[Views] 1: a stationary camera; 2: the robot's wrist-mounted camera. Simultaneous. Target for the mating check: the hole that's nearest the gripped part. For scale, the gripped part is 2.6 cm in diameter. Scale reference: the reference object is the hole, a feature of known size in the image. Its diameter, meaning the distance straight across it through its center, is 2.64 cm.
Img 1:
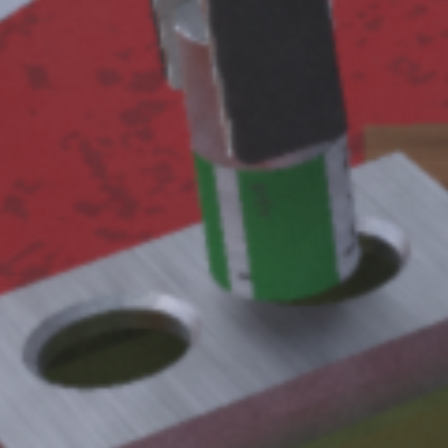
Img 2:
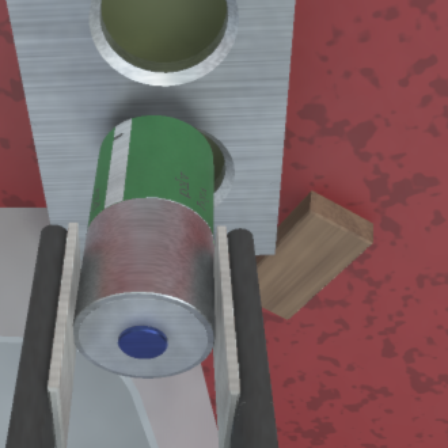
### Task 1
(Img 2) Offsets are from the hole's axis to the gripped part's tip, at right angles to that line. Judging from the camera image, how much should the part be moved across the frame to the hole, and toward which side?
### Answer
3.5 mm toward the right
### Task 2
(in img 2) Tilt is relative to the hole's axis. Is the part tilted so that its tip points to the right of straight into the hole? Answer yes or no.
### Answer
yes
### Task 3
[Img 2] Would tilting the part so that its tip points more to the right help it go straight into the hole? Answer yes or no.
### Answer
no
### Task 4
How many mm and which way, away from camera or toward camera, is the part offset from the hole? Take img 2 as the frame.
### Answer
8.4 mm toward the camera.
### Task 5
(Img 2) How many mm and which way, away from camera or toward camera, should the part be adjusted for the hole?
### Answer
8.4 mm away from the camera.
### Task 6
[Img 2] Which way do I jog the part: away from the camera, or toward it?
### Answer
away
